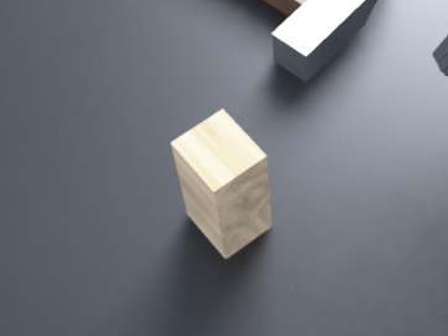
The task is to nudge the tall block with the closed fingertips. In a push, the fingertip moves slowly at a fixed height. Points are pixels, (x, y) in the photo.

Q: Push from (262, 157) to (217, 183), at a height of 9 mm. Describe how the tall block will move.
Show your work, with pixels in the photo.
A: In the photo, it goes mostly left.
The center of mass is at (224, 187). Projected to the push's height, it's at (228, 212).
The push's line passes above the center of mass.
Pushing left, above the center of mass, turns it counterclockwise.
Answer: It slides, and turns counterclockwise by about 20° (seen from above).
